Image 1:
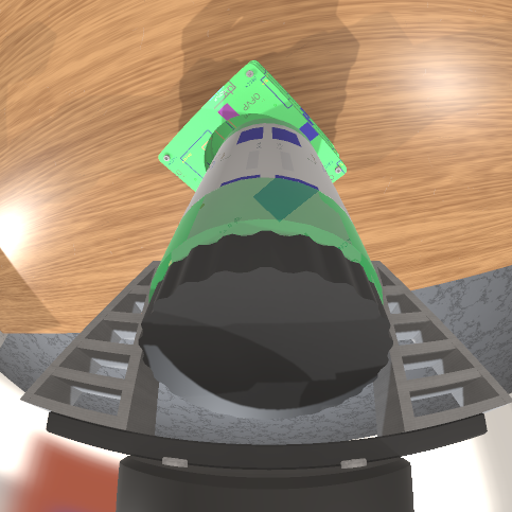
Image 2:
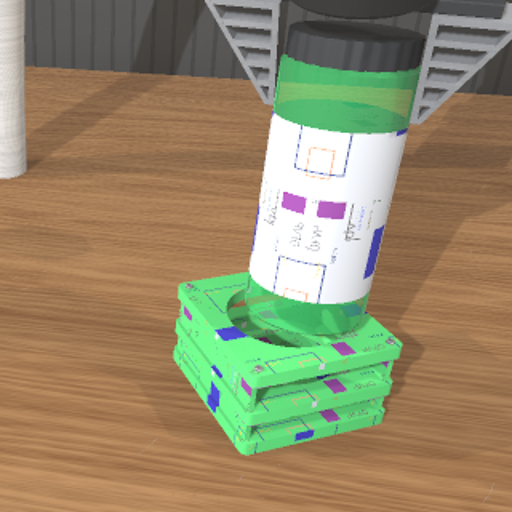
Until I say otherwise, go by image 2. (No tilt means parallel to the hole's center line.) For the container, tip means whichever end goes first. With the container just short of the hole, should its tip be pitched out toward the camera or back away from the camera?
Back away from the camera
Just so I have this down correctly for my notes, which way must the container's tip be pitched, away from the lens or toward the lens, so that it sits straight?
Away
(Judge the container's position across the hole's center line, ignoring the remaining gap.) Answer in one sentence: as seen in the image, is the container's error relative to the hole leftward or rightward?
Its error is rightward.
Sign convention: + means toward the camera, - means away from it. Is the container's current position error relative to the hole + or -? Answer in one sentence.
The error is +.
